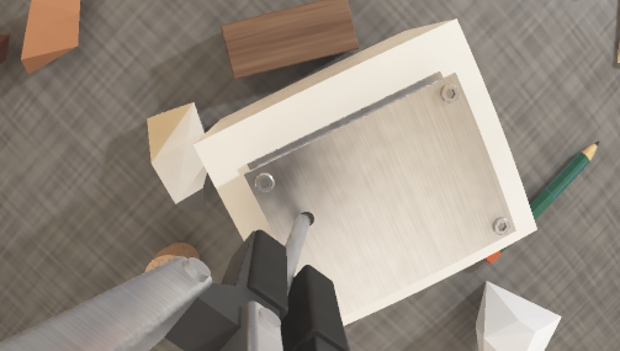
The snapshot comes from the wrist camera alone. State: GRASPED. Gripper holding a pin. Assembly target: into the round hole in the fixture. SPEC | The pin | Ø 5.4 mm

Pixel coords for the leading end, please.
(302, 221)
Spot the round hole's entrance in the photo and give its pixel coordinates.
(306, 219)
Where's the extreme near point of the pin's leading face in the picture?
(301, 214)
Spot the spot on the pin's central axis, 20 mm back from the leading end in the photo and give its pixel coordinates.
(296, 239)
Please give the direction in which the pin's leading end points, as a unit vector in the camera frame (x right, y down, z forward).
[0.13, -0.16, 0.98]
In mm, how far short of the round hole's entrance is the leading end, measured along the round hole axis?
0.5 mm
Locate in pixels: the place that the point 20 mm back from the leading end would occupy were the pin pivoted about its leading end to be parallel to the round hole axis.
(304, 240)
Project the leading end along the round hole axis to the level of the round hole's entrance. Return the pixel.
(302, 221)
